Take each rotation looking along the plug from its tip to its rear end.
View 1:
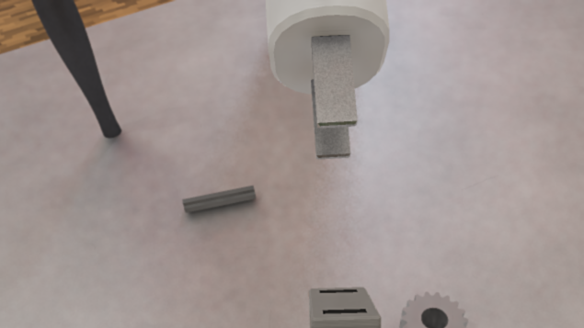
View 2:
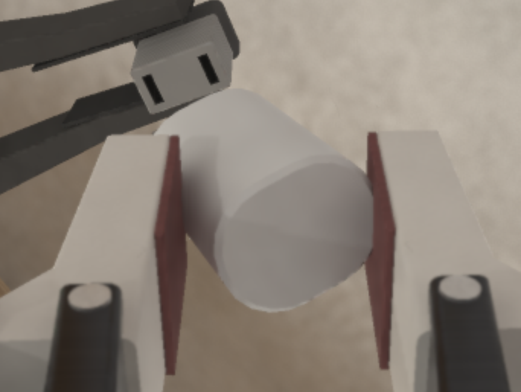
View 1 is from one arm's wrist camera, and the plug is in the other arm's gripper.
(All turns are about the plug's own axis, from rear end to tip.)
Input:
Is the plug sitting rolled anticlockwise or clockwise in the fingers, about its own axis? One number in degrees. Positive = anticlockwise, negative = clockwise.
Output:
-21.9
